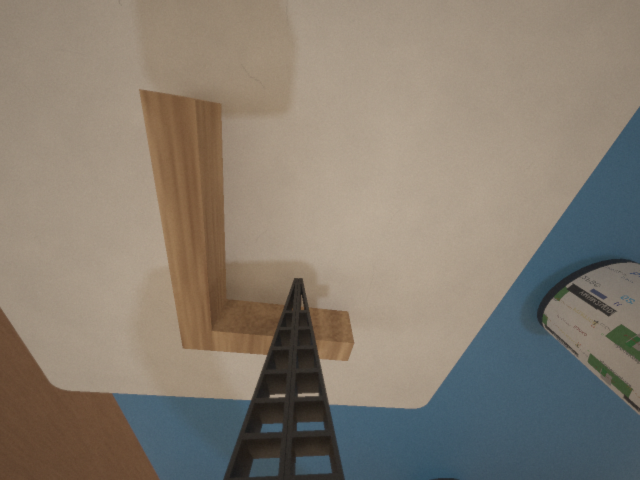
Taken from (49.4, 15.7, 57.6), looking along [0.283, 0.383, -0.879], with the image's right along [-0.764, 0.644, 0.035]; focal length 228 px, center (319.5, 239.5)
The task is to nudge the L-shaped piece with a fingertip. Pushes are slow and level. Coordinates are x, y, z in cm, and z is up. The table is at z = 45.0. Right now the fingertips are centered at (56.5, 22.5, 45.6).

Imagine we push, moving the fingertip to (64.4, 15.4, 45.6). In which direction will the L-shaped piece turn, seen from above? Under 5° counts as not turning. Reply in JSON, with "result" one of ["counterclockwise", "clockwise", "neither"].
{"result": "clockwise"}

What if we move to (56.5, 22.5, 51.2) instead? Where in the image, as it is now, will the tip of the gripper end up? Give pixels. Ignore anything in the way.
(292, 364)

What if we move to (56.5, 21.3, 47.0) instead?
(283, 287)

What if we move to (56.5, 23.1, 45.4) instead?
(304, 287)

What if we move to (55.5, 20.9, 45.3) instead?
(293, 257)

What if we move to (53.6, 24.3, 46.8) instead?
(352, 289)

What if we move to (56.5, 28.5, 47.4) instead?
(356, 352)
